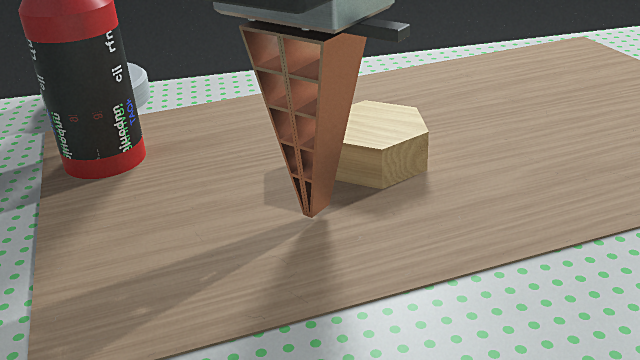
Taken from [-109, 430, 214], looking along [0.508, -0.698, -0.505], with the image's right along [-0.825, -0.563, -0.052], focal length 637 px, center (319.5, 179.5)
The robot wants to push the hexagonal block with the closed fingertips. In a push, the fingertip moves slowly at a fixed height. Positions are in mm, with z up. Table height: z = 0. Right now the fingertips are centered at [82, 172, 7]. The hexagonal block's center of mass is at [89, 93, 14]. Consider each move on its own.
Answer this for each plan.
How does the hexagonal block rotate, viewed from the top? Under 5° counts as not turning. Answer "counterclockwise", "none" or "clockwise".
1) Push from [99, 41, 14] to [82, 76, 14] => clockwise
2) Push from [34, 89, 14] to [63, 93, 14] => none
